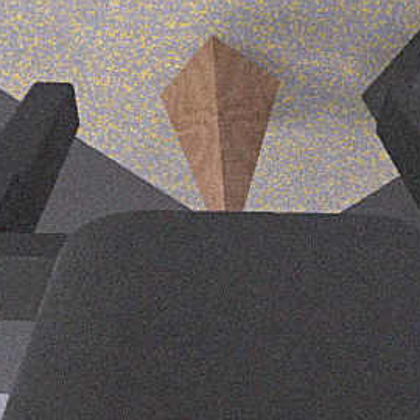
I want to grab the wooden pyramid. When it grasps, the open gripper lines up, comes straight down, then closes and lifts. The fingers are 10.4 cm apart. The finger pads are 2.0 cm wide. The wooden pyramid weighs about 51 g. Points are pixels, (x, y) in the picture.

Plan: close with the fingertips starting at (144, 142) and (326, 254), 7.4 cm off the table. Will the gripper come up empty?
No
